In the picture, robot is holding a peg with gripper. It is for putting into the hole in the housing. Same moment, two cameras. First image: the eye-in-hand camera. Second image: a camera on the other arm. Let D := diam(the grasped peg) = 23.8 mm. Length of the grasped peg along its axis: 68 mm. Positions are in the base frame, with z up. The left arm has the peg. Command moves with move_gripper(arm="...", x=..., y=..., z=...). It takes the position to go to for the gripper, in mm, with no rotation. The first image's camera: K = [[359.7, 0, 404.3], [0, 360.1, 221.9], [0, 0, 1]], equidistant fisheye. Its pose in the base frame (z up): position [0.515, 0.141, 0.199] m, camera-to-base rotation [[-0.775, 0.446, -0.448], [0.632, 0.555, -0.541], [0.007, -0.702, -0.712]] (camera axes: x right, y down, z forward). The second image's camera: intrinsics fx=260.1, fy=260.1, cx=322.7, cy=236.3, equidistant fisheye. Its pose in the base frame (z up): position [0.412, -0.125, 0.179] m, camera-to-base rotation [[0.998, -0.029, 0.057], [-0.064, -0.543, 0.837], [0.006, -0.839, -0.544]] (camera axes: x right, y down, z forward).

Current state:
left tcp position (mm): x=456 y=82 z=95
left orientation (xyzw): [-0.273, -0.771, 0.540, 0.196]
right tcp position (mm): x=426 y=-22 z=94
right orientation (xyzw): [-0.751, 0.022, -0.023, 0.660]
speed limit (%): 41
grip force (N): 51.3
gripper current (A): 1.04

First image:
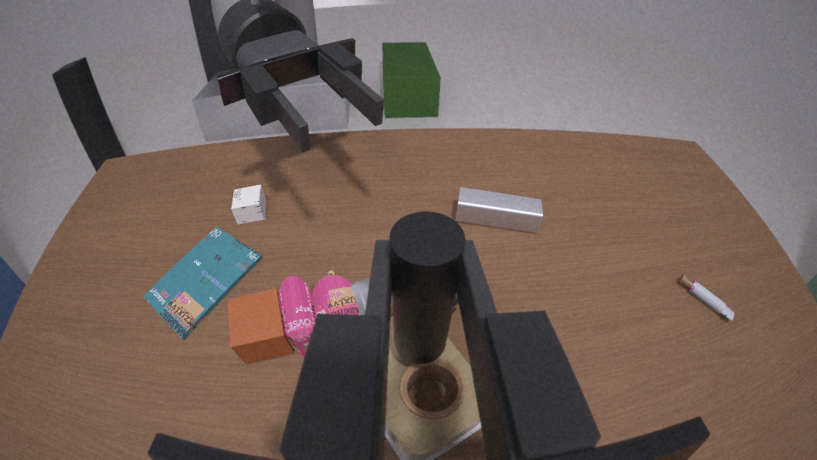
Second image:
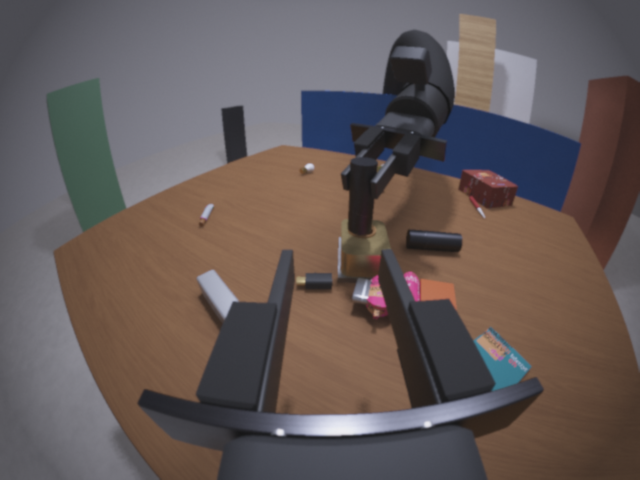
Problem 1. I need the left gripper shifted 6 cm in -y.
move_gripper(arm="left", x=456, y=22, z=95)

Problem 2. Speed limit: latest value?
41%
